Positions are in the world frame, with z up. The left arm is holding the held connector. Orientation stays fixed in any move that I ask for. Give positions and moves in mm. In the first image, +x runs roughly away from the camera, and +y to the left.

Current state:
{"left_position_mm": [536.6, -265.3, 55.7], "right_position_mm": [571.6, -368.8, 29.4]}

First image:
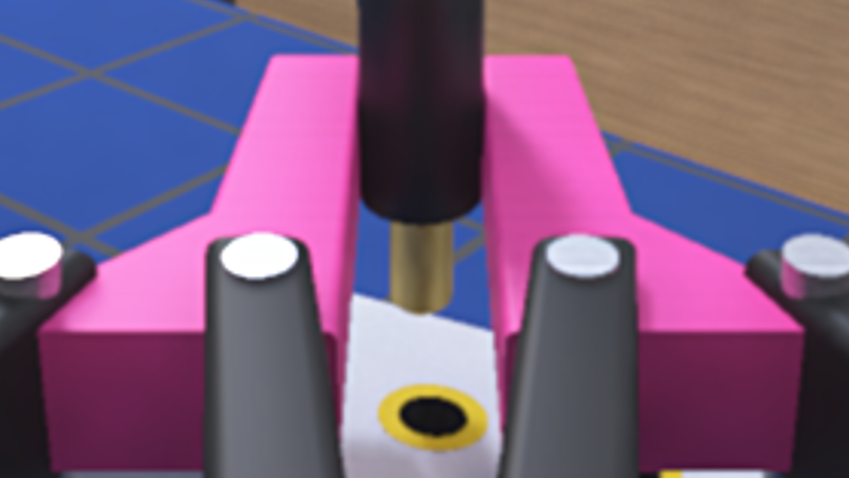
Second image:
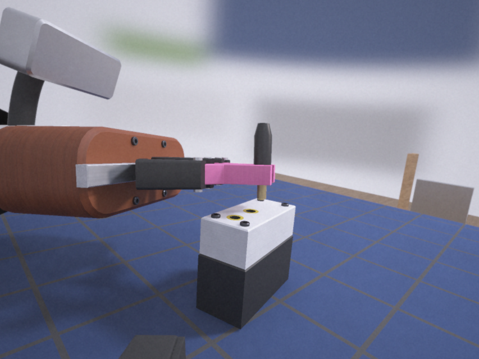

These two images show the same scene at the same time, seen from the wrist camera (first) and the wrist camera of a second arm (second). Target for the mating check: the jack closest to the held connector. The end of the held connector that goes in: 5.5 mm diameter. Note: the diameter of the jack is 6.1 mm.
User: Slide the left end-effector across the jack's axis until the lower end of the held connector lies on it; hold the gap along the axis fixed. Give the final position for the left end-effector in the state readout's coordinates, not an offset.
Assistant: [531.1, -267.3, 55.7]
